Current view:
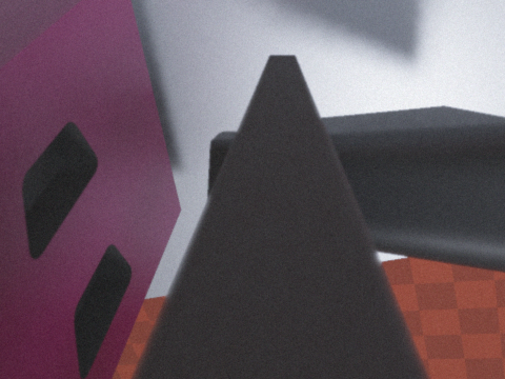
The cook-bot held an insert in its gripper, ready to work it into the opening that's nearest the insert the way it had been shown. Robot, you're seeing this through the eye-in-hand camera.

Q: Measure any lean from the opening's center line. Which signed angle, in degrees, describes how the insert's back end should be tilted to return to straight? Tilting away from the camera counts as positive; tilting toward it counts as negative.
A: -10°
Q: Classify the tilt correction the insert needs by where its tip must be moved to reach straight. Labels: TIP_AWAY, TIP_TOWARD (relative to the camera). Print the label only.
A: TIP_AWAY
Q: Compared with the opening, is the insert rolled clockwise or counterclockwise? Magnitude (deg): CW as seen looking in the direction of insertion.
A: Clockwise, 28 deg
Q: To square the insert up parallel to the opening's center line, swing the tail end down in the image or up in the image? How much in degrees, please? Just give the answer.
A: Up, 1 deg
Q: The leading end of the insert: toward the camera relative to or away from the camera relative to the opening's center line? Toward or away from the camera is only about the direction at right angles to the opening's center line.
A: Away
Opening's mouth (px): (59, 179)
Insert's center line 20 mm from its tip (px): (342, 170)
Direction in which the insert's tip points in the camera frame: [-1.00, -0.01, 0.03]
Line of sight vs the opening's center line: 59 deg
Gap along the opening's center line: 23 mm
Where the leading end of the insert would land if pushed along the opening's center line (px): (79, 169)
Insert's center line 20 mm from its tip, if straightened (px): (342, 169)
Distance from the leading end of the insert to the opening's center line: 6 mm
